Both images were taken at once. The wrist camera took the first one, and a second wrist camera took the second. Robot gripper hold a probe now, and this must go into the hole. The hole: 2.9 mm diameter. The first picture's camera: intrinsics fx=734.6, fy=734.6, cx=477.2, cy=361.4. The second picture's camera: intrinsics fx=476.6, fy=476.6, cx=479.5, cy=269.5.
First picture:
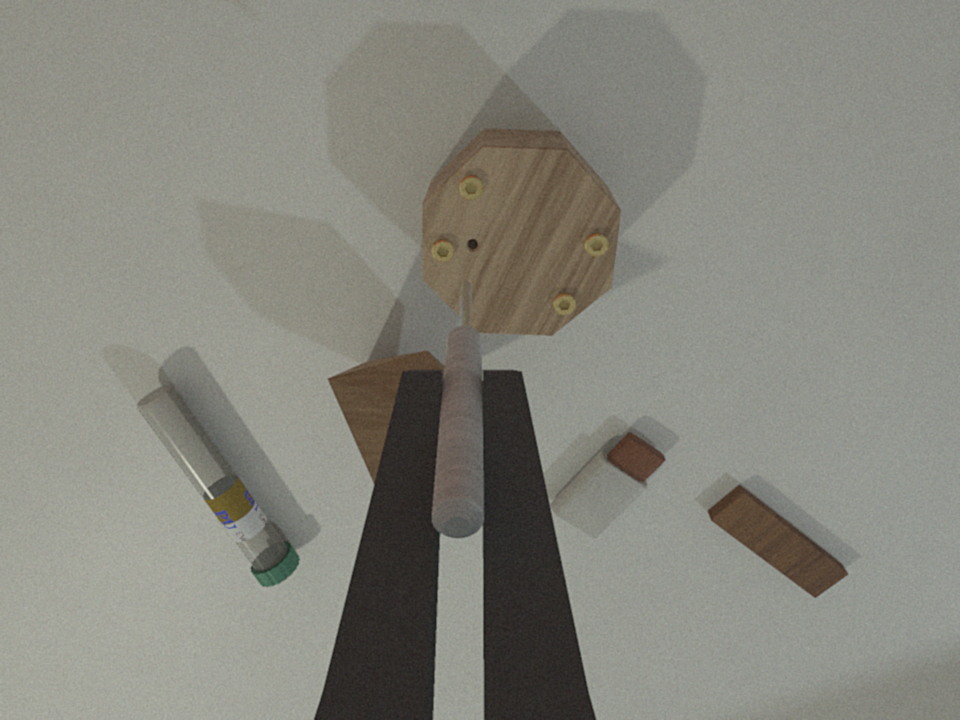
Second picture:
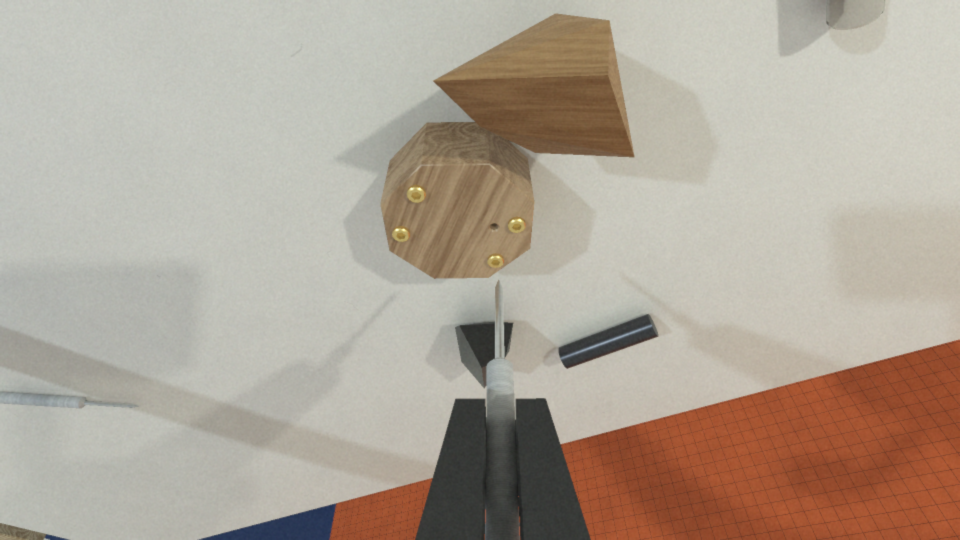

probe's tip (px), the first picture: (466, 280)
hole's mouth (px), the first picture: (472, 244)
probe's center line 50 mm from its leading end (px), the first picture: (462, 390)
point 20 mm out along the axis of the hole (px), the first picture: (469, 270)
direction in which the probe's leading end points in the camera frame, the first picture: [0.00, -0.47, 0.88]
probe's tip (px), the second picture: (498, 280)
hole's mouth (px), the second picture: (494, 227)
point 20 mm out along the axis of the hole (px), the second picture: (496, 268)
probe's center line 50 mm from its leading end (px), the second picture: (500, 433)
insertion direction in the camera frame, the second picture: [-0.01, -0.71, 0.70]
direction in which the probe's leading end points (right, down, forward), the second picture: [0.02, -0.69, 0.73]
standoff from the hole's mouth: 25.4 mm
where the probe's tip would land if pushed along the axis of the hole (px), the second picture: (495, 226)
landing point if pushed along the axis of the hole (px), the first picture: (470, 246)

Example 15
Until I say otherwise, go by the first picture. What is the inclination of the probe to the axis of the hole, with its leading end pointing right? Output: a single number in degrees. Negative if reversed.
-2

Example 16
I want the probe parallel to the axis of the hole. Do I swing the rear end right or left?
left

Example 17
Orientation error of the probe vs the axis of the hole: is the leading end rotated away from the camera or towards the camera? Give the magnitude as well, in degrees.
towards, 2°

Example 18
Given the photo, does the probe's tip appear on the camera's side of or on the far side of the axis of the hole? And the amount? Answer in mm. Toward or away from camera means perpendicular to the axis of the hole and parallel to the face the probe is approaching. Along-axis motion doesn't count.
far side, 0.6 mm

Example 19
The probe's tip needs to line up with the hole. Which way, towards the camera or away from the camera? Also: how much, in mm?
towards, 0.6 mm
